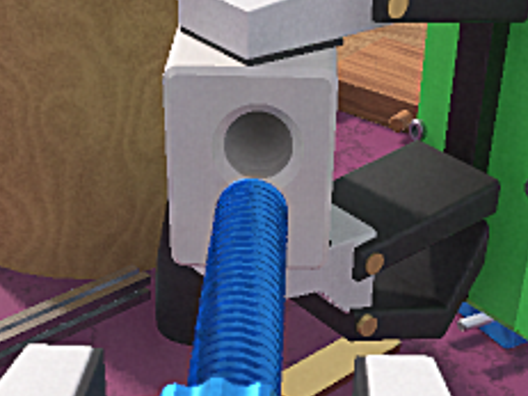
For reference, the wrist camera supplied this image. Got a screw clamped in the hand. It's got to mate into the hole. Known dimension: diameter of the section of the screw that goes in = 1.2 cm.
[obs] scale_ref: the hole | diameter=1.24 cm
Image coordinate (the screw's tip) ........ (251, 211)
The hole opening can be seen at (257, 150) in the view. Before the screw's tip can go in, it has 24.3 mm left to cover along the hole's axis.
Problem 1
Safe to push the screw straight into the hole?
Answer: Yes. It's lined up and straight, so guide it straight in.
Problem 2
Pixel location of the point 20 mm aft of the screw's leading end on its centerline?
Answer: (245, 273)
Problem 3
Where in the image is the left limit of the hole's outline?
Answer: (223, 146)
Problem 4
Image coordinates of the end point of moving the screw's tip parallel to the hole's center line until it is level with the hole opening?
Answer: (257, 150)
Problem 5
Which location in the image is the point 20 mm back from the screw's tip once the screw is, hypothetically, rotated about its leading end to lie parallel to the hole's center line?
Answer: (245, 273)
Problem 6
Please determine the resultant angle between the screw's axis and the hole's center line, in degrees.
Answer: 0
